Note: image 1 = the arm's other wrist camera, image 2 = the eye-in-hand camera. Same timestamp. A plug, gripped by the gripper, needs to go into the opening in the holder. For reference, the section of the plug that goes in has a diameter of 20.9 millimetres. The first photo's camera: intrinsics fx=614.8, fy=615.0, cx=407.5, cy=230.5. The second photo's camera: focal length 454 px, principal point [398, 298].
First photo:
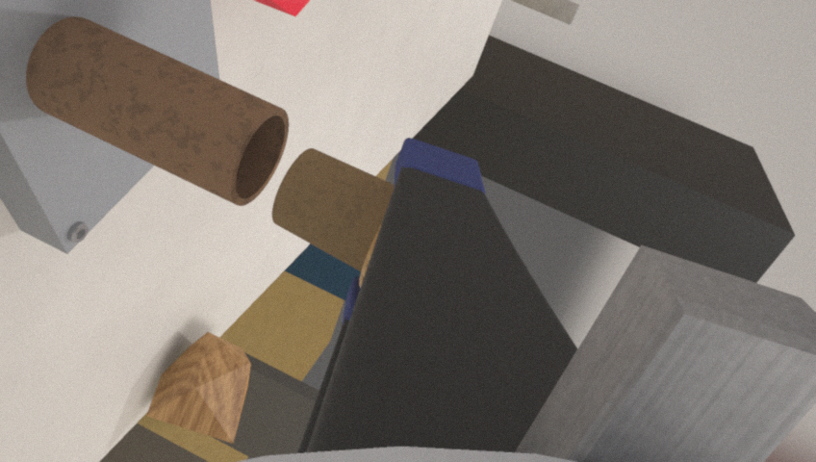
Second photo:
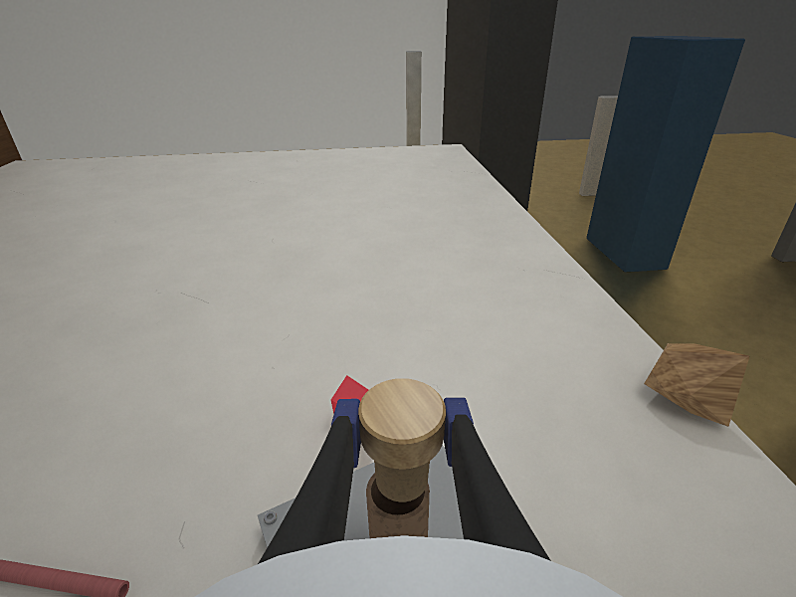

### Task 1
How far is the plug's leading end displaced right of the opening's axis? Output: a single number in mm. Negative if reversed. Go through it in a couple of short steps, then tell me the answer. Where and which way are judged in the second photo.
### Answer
Tip at [401, 478], opening at [397, 490]
Gap along the axis ≈ 11.2 mm
Pushed straight in, it lands at [402, 496]
Its miss has a component of 4.2 px right
Scale that way ≈ 2.52 px/mm
Offset = 4.2 / 2.52 = 1.7 mm
Final answer: 1.7

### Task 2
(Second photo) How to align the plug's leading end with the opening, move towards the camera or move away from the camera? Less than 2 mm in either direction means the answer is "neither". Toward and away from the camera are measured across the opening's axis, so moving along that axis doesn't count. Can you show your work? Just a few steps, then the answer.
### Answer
The second photo: tip at [401, 478], opening at [397, 490]
The first photo: tip at [295, 186], opening at [261, 157]
Let g be the gap along the axis, d the offset away from the second photo's camera, and s the offset to the right in the second photo
s ≈ 1.7 mm
In the second photo it looks 4.2 mm out along the axis: 0.58 g + 0.81 d - 0.01 s = 4.2
In the first photo it looks 9.7 mm out along the axis: 0.93 g + 0.33 d + 0.16 s = 9.7
Solving: g = 11.1 mm, d = -2.8 mm
Final answer: away

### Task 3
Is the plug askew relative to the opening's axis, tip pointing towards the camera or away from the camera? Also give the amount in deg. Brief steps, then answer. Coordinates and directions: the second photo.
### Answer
If it were straight, the plug would be seen about 37° from end-on
It's seen about 35° from end-on
Its back end leans 37 - 35 = 2° towards the camera, so its tip points away from the camera
Final answer: 2 degrees away

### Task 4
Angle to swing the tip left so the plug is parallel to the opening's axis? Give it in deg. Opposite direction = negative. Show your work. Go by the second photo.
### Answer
Tip at [401, 478]
30 mm back along its center line: [402, 424]
If it were straight, that would be at [401, 422]
The difference has a component of 0.8 px right
At about 2.88 px/mm, that's 0.8 / 2.88 = 0.3 mm
Its back end leans asin(0.3 / 30) = 1° that way, so its tip points left
Final answer: -1
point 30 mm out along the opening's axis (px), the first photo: [373, 210]
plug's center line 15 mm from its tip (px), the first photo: [351, 214]
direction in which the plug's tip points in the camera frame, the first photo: [-0.89, -0.44, 0.13]
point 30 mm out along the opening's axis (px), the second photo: [396, 438]
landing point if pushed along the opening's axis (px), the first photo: [253, 167]

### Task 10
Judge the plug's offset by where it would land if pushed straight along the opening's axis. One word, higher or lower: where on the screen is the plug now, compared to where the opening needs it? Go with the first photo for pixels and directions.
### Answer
lower
